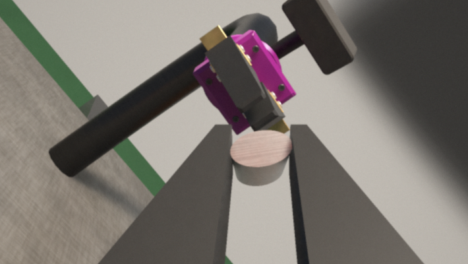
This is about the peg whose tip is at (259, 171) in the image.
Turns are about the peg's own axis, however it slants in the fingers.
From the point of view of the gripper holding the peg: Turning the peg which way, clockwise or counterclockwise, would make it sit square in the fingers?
clockwise
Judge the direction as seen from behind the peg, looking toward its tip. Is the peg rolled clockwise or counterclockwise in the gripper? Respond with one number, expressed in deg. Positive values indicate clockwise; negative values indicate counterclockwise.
-9.2
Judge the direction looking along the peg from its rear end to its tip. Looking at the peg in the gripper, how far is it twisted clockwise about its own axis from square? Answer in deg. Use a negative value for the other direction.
-9.2
